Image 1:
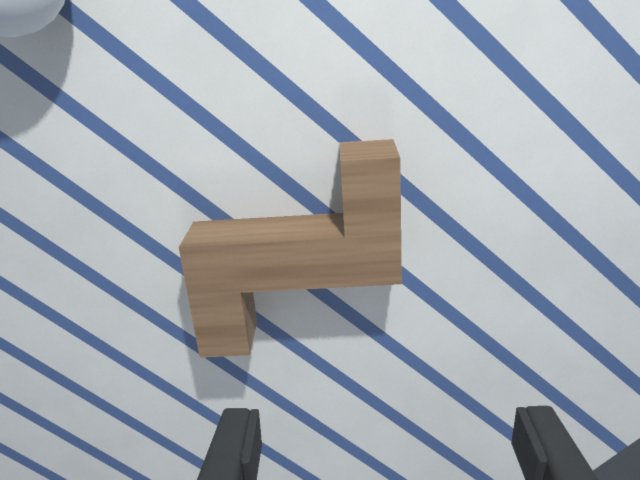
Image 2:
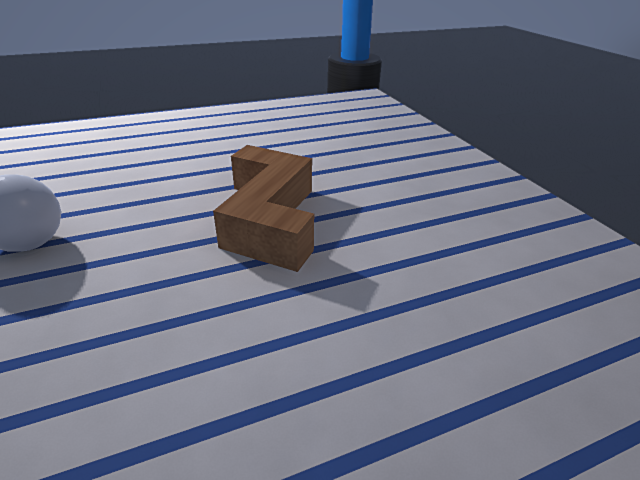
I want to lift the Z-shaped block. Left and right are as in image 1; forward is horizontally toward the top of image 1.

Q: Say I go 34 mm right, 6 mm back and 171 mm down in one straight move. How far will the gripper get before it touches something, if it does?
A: About 156 mm
